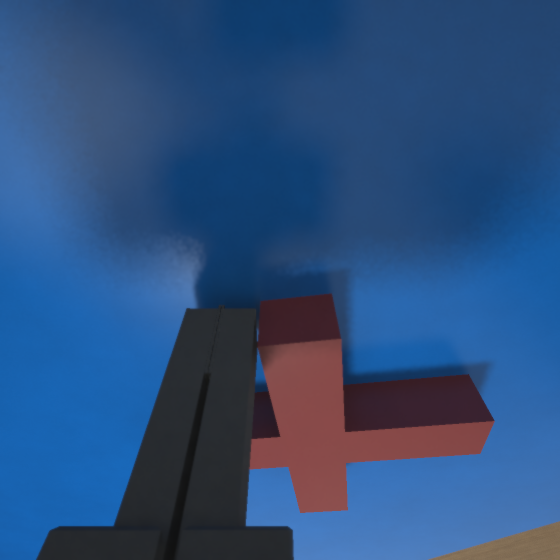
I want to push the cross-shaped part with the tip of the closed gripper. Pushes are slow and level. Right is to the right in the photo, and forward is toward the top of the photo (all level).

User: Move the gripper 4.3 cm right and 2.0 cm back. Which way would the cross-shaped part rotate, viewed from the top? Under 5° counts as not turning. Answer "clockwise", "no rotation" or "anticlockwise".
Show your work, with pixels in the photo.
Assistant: The push goes from (224, 326) to (332, 360).
In the photo, it goes mostly right.
The center of mass is at (312, 426). Projected to the push's height, it's at (311, 414).
The push's line passes above the center of mass.
Pushing right, above the center of mass, turns it clockwise.
Answer: clockwise
